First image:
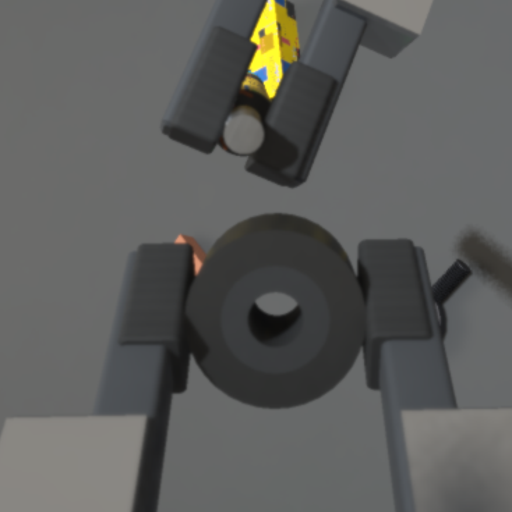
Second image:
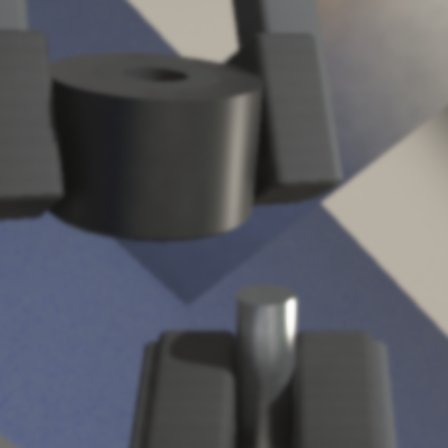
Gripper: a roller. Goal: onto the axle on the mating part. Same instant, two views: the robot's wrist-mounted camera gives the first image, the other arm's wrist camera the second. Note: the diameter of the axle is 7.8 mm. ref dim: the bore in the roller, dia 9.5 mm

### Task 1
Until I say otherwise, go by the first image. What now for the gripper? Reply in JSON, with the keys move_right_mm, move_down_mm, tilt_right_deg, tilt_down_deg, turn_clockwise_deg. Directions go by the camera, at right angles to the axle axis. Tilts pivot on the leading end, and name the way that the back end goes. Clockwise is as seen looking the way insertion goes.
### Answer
{"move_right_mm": -6.3, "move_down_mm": -30.5, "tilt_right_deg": 3, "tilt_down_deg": 3, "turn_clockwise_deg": 0}
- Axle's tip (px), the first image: [243, 134]
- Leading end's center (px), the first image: [277, 291]
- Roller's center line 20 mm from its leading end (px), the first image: [275, 319]
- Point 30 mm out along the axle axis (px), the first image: [243, 155]
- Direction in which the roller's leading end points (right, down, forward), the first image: [0.00, -0.04, 1.00]
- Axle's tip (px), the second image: [266, 294]
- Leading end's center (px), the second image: [147, 207]
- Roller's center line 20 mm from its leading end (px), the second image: [155, 76]
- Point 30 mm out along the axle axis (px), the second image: [268, 64]
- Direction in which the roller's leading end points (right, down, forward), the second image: [-0.09, 0.96, 0.27]
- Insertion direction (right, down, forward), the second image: [-0.02, 0.97, 0.24]
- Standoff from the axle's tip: 4.0 mm
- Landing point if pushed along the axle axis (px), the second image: [148, 233]
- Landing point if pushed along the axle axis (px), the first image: [276, 285]
